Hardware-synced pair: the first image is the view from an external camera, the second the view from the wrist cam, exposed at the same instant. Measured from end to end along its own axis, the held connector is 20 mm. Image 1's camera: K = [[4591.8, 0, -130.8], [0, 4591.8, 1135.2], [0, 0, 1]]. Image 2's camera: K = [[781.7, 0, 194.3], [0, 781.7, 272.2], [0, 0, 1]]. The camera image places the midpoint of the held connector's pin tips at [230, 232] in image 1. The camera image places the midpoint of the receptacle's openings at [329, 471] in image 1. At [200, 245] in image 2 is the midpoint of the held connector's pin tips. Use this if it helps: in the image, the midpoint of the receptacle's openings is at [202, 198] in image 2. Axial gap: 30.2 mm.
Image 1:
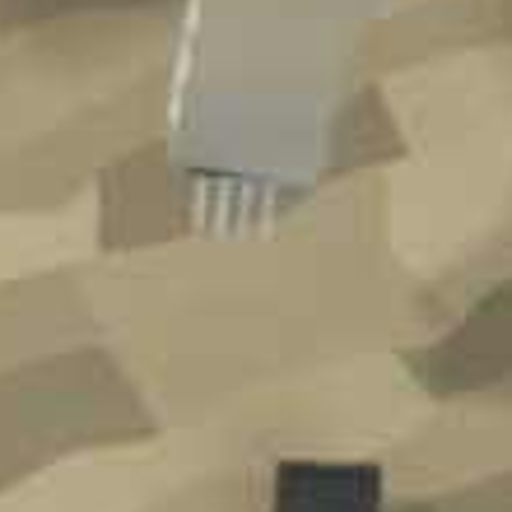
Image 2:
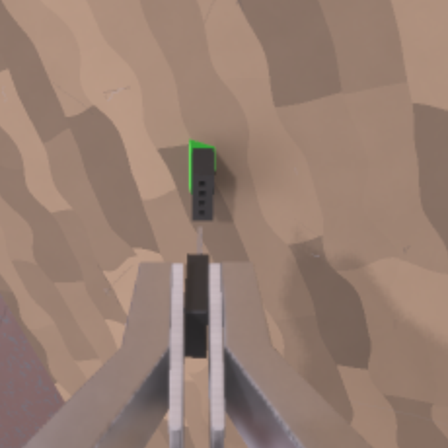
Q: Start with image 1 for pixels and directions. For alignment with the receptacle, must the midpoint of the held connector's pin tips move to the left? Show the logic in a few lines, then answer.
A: Leading end at [230, 232], receptacle at [329, 471]
Gap along the axis ≈ 30.2 mm
Pushed straight in, it lands at [217, 469]
Its miss has a component of 111.4 px to the left
Scale that way ≈ 8.59 px/mm
Offset = 111.4 / 8.59 = 13.0 mm
=> no

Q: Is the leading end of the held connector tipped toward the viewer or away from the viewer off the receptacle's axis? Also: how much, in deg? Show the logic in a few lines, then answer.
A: If it were straight, the held connector would be seen about 64° from end-on
It's seen about 63° from end-on
Its rear end leans 64 - 63 = 1° toward the viewer, so its leading end points away from the viewer
=> away, 1°
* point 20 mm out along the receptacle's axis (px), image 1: [340, 316]
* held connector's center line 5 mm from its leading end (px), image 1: [235, 192]
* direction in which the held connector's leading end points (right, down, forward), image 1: [-0.05, 0.78, 0.63]
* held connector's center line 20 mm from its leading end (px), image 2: [195, 336]
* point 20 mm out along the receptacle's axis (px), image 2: [202, 262]
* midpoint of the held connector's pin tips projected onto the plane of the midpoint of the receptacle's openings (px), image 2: [201, 146]
